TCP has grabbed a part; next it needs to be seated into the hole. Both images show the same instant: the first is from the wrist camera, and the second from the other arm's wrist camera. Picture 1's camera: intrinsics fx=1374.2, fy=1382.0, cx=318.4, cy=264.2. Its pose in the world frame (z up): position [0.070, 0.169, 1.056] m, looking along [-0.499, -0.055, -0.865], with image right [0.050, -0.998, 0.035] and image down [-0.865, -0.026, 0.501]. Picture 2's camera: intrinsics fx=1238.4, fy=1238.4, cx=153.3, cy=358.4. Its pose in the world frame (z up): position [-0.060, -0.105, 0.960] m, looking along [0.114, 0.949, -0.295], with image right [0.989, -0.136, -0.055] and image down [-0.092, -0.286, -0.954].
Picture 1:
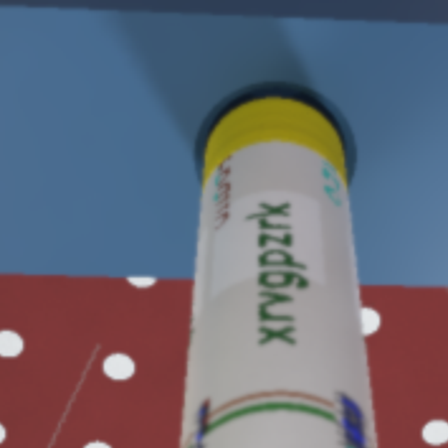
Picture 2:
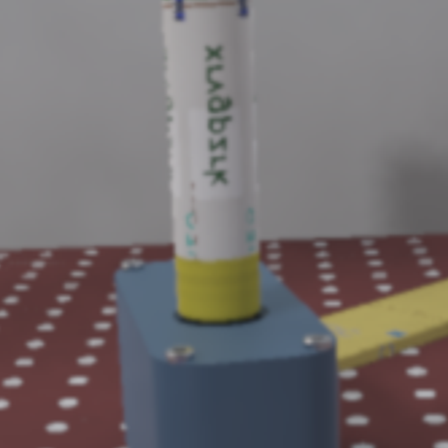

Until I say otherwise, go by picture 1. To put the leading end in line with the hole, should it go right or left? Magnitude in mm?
0 mm
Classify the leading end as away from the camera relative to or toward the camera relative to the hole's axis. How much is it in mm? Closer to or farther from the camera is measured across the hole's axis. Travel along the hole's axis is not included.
0 mm
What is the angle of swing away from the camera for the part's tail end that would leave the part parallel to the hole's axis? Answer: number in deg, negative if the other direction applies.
0
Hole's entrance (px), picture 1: x=275, y=157
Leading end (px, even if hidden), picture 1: x=274, y=159
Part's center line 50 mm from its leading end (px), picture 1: x=277, y=366
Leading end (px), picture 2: x=219, y=312
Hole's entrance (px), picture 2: x=220, y=313
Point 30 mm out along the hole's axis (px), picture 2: x=215, y=182
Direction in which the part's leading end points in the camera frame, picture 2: [0.06, 0.95, 0.30]
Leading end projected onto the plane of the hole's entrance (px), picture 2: x=219, y=313
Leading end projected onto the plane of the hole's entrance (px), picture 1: x=274, y=158
